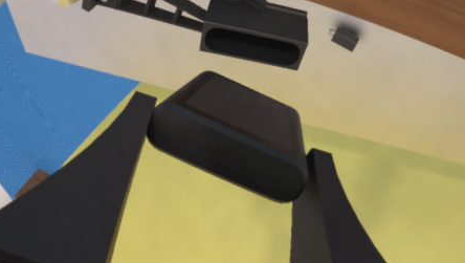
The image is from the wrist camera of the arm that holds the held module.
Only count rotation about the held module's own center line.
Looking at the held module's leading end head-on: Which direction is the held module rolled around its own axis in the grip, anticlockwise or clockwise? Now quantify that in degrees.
anticlockwise, 3°
